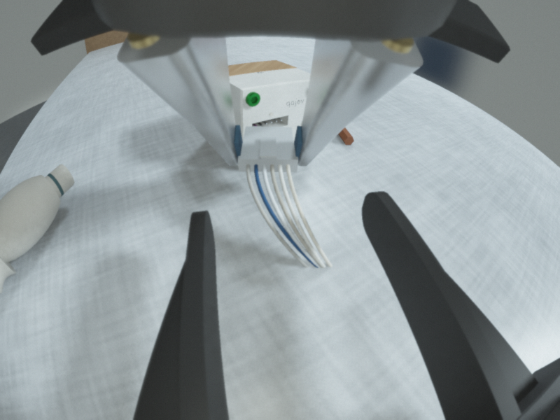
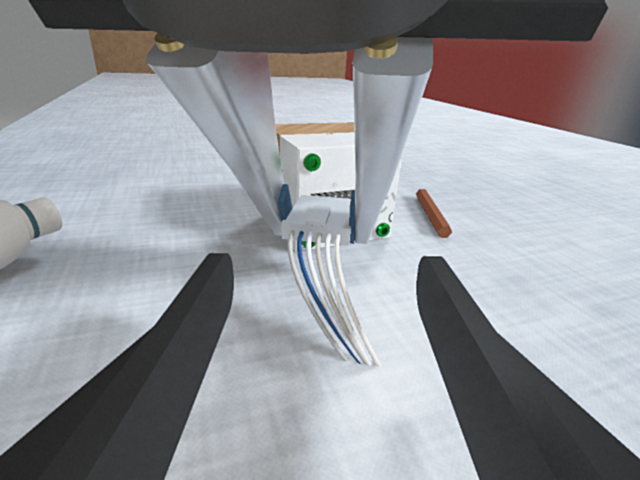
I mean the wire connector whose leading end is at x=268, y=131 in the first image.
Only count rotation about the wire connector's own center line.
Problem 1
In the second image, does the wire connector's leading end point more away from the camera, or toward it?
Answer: Away
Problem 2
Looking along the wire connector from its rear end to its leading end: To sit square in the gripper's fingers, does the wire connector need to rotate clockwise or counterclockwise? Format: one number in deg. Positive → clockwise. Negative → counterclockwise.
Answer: 0.0
